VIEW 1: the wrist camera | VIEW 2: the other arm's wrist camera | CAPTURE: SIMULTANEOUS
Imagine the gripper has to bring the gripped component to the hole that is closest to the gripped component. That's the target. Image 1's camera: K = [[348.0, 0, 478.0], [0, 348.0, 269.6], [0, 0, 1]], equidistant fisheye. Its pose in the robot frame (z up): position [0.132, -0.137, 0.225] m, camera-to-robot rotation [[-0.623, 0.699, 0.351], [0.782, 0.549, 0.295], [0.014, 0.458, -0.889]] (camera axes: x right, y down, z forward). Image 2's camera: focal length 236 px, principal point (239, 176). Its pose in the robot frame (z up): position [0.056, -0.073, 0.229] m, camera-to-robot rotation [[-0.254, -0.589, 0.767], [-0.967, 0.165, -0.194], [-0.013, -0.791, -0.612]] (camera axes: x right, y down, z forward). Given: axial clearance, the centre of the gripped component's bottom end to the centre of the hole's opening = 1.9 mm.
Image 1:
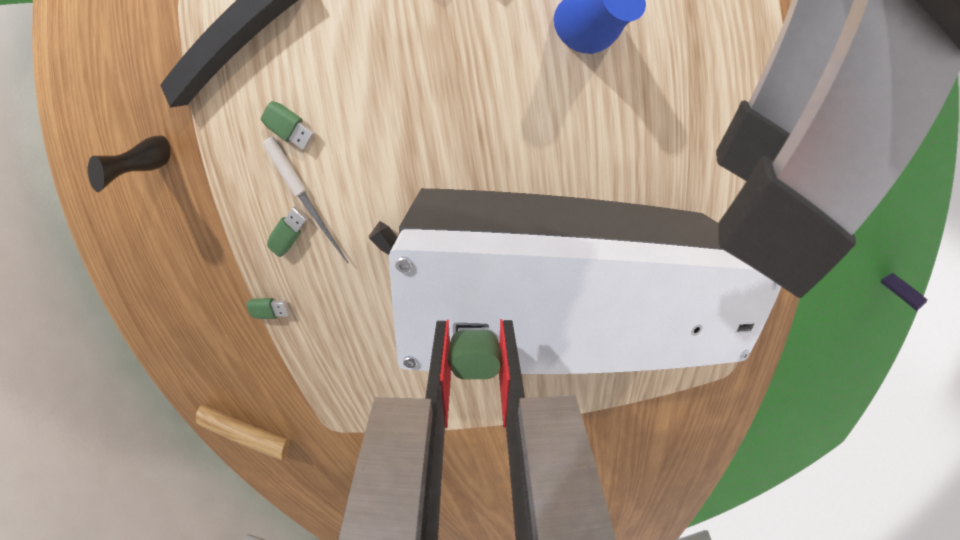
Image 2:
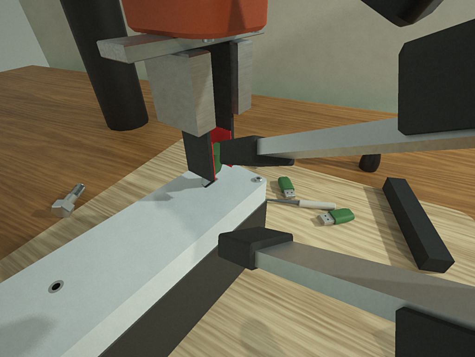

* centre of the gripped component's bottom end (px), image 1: (473, 333)
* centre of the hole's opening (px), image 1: (470, 329)
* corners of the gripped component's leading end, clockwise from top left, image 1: (458, 327), (488, 327), (488, 338), (458, 338)
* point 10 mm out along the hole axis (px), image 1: (470, 345)
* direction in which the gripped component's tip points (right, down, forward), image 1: [-0.03, -0.10, 0.99]
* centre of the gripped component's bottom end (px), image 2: (207, 180)
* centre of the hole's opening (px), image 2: (209, 181)
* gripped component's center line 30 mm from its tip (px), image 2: (215, 154)
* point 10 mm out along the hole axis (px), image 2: (208, 171)
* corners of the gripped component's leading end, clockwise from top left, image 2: (200, 182), (211, 174), (215, 178), (204, 186)
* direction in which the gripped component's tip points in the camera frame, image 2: [-0.27, 0.60, 0.76]
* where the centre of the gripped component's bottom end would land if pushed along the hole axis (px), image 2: (208, 182)
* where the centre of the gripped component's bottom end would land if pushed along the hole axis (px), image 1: (473, 330)

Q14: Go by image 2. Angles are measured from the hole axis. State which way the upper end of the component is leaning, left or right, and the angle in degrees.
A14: Right, 14 degrees

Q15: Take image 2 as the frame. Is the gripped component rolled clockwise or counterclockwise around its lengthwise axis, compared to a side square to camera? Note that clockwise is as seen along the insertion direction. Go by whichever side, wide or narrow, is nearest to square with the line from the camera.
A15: clockwise

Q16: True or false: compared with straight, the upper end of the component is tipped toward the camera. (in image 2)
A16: True

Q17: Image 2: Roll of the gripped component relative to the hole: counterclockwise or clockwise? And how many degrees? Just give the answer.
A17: counterclockwise, 3°

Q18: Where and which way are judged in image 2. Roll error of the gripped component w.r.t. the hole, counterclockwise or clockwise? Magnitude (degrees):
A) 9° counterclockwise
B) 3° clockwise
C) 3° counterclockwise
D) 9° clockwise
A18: C

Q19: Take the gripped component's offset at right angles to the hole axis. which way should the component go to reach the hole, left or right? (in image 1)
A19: left

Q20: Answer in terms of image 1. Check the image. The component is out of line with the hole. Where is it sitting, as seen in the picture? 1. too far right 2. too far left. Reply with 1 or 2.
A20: 1
